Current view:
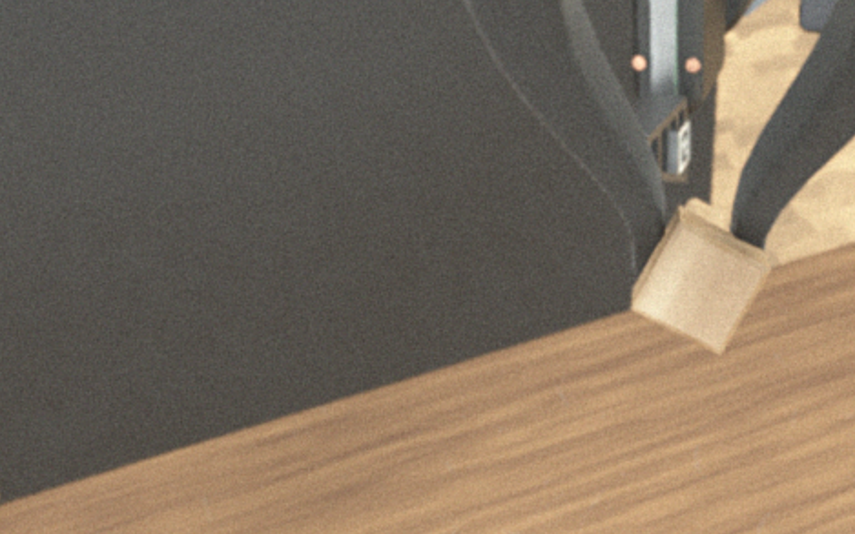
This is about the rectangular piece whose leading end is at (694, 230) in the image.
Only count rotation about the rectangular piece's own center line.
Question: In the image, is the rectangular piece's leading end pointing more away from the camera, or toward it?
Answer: away
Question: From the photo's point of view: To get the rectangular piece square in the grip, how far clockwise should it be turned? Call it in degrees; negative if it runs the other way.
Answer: -28
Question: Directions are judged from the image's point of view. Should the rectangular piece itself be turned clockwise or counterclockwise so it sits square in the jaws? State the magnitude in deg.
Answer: 28 degrees counterclockwise
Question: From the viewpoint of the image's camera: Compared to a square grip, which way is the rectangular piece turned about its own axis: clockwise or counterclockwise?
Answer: clockwise
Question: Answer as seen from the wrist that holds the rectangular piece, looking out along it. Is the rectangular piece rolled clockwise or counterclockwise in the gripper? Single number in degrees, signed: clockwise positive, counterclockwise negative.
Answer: 28
